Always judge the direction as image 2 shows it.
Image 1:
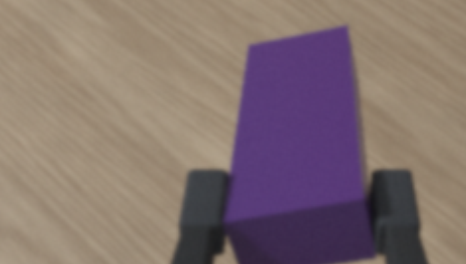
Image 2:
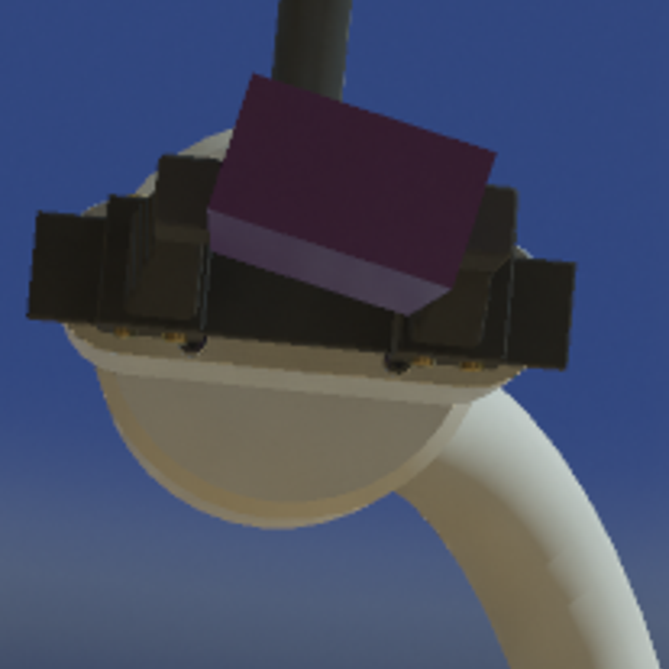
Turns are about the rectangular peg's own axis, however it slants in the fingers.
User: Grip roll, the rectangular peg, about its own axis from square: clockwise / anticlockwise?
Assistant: Clockwise
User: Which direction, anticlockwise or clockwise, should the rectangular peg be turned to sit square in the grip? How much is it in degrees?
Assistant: Anticlockwise, 13°
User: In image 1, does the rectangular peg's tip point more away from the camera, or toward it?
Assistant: Away
